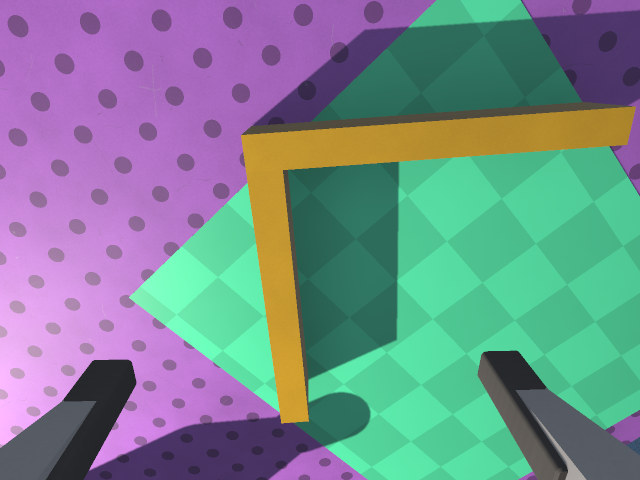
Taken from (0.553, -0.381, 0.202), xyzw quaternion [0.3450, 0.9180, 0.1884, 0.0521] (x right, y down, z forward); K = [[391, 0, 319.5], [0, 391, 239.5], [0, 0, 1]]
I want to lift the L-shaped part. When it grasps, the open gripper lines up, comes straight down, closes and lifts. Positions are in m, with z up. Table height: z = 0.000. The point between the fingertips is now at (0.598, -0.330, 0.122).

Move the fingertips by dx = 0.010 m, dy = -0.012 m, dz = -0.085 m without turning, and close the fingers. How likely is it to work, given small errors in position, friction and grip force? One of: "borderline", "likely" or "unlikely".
unlikely

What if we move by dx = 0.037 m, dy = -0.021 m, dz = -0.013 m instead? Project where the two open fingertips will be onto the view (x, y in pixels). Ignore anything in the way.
(10, 366) and (315, 359)

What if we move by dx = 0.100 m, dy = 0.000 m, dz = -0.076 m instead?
(64, 374) and (243, 369)
